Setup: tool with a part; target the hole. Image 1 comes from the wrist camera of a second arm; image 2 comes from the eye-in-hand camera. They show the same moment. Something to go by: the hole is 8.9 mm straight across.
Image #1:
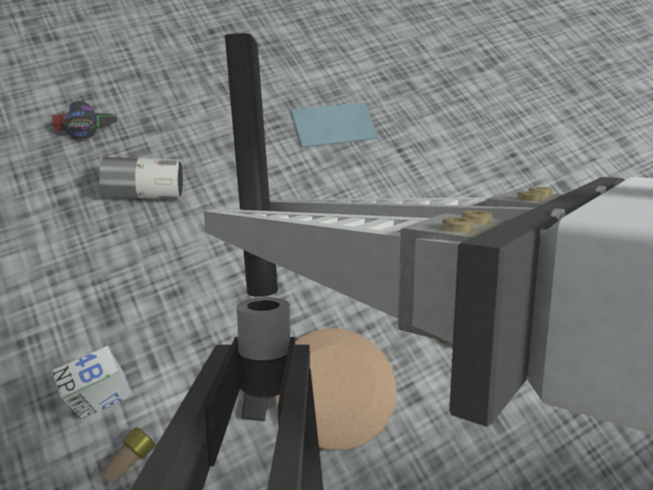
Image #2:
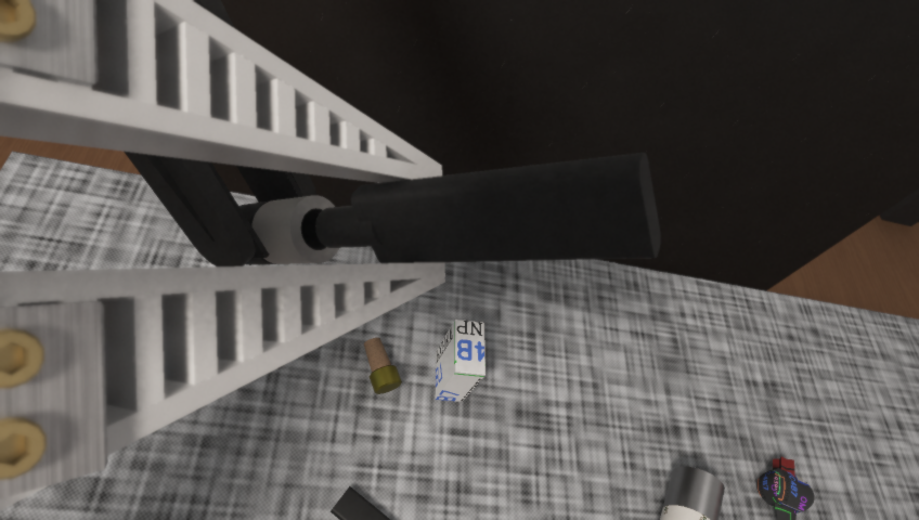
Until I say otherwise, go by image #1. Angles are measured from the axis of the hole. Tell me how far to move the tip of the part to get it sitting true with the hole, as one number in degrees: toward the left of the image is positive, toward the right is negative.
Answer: 3°
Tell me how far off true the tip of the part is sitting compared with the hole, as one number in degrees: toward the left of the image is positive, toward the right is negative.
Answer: -3°
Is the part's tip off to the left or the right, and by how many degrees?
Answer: The right, 3°
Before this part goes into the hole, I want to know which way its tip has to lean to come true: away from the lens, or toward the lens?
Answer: Away from the lens
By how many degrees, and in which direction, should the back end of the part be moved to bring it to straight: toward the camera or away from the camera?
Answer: 3°, toward the camera
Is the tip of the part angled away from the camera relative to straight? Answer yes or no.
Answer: no
